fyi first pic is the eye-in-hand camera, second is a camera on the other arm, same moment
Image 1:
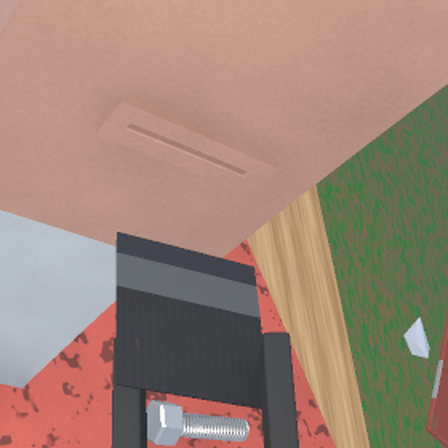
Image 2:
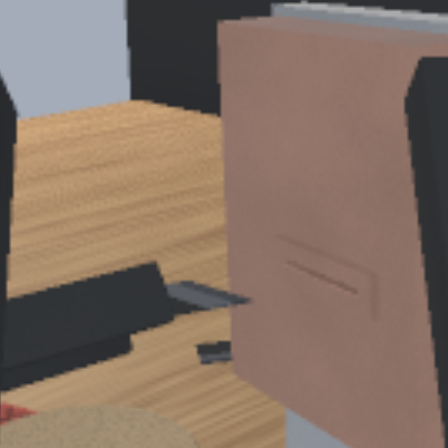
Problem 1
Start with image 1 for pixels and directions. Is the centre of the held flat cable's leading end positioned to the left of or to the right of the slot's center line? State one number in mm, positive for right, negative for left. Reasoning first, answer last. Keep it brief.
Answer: Leading end at (187, 250), slot at (189, 151)
Gap along the axis ≈ 23.1 mm
Pushed straight in, it lands at (187, 140)
Its miss has a component of 2.2 px left
Scale that way ≈ 5.7 px/mm
Offset = 2.2 / 5.7 = 0.4 mm
Answer: -0.4
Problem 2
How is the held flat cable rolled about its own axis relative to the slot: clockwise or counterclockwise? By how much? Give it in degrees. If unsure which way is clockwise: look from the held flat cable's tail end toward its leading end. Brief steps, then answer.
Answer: Across its leading end, its midline runs from (120, 233) to (251, 266)
Matched to the slot, that would run from (124, 227) to (246, 271)
So it's rolled about 7° counterclockwise
Answer: 7° counterclockwise
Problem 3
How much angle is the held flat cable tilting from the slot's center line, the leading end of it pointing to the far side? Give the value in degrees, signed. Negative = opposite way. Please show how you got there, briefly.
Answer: If it were straight, the held flat cable would be seen about 57° from end-on
It's seen about 52° from end-on
Its tail end leans 57 - 52 = 5° to the near side, so its leading end points to the far side
Answer: +5
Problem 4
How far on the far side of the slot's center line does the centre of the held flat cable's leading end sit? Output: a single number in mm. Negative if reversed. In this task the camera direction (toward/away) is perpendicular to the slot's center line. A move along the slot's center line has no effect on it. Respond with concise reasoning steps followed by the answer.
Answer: Image 1: leading end at (187, 250), slot at (189, 151)
Image 2: leading end at (219, 290), slot at (318, 276)
Let g be the gap along the axis, d the offset away from image 1's camera, and s the offset to the right in image 1
s ≈ -0.4 mm
In image 1 it looks 15.5 mm out along the axis: 0.76 g + 0.65 d = 15.5
In image 2 it looks -2.9 mm across the axis (down is positive): 0.99 d - 0.14 s = -2.9
Solving: g = 22.9 mm, d = -3.0 mm
Answer: -3.0
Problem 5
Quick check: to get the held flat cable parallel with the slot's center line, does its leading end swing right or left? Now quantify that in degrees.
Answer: 2° right
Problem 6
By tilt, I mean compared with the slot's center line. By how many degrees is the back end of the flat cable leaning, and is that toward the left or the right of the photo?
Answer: 2°, toward the right.
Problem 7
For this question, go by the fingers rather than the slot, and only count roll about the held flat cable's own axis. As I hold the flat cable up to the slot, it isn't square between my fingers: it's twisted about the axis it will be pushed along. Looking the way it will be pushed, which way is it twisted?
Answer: Clockwise
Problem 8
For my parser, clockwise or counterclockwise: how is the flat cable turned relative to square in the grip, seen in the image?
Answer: clockwise
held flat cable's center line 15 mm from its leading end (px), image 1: (192, 331)
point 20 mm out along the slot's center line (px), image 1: (190, 244)
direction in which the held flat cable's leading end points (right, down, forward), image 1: [-0.11, -0.86, 0.50]
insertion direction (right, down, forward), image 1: [-0.07, -0.90, 0.43]
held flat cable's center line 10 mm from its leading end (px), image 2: (174, 298)
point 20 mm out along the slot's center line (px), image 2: (238, 300)
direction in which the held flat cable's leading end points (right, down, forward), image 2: [0.81, -0.04, 0.59]
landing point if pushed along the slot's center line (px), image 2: (312, 263)
